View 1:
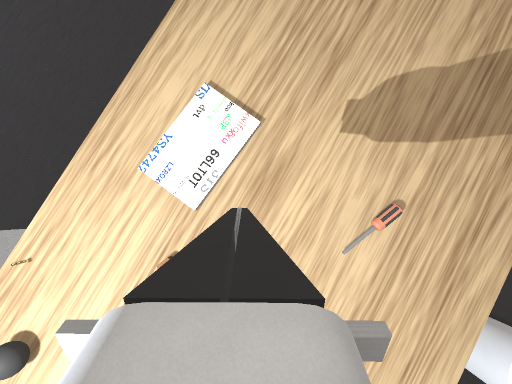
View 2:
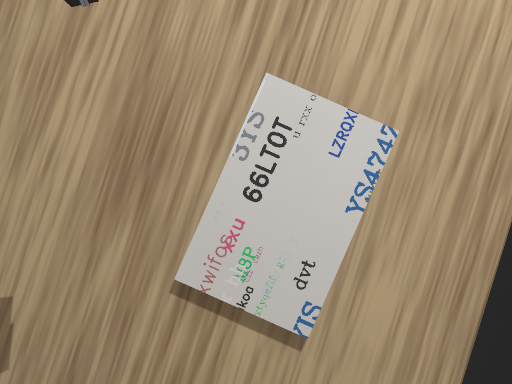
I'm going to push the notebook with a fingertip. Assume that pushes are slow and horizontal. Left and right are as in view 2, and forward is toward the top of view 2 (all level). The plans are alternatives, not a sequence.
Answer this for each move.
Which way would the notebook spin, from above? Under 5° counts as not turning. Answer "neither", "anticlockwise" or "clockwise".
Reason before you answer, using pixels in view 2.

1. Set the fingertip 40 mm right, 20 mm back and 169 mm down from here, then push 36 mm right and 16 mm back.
Center of mass: (286, 204)
Path: (220, 114) to (274, 138)
Looking along the push, its line passes 37 mm left of the center of mass.
Pushing on the left turns it clockwise.
Answer: clockwise

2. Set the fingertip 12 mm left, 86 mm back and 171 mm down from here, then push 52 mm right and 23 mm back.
Center of mass: (286, 204)
Path: (143, 214) to (220, 248)
Looking along the push, its line passes 45 mm right of the center of mass.
Pushing on the right turns it counterclockwise.
Answer: anticlockwise

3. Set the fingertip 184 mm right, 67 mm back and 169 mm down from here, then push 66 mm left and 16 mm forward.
Center of mass: (286, 204)
Path: (437, 186) to (338, 161)
Looking along the push, its line passes 36 mm right of the center of mass.
Pushing on the right turns it counterclockwise.
Answer: anticlockwise

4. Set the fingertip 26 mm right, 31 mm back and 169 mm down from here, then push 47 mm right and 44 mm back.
Center of mass: (286, 204)
Path: (200, 131) to (270, 198)
Looking along the push, its line passes 4 mm right of the center of mass.
That leaves almost no lever to turn it.
Answer: neither

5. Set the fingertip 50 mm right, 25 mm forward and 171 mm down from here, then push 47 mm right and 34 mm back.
Center of mass: (286, 204)
Path: (236, 49) to (305, 99)
Looking along the push, its line passes 65 mm left of the center of mass.
Pushing on the left turns it clockwise.
Answer: clockwise
